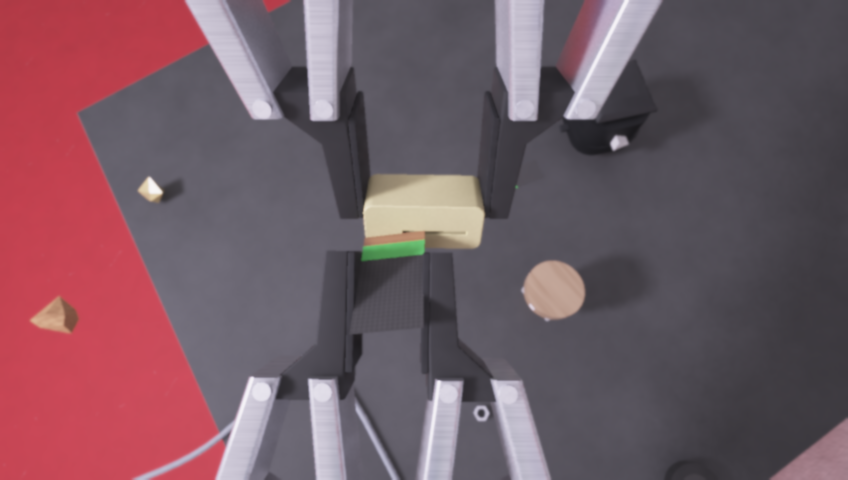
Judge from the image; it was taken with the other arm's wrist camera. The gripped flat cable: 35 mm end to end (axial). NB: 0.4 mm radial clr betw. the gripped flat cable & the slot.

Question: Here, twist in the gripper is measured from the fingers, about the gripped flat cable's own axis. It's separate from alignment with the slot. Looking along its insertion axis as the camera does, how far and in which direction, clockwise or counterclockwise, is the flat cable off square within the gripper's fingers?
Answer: It's 10.6° counterclockwise off square in the fingers.
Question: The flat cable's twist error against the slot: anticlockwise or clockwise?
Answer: The twist error is anticlockwise.
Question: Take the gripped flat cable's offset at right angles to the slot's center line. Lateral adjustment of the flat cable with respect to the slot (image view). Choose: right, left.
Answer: Right
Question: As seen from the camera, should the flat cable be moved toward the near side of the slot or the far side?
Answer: near
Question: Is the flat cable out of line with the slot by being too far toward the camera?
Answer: No
